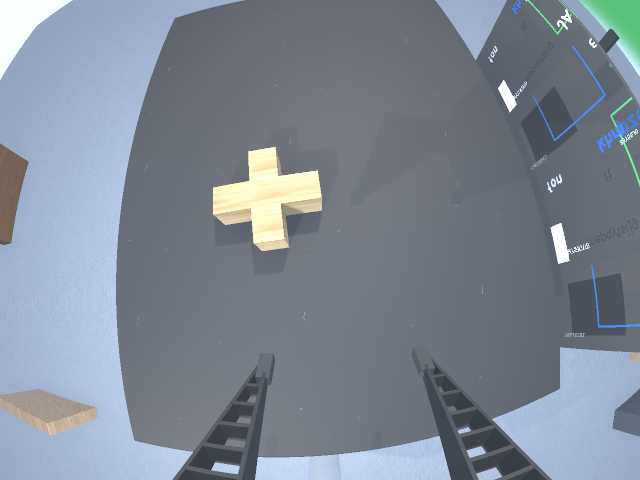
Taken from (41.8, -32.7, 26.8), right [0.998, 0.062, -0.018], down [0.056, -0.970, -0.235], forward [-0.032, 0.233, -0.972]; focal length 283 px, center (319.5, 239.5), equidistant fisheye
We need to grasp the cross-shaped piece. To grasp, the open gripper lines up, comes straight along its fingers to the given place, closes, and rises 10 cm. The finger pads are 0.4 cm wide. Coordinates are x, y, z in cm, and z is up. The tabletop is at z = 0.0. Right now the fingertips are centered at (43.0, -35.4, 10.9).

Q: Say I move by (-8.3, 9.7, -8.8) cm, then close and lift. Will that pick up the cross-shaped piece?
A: Yes.
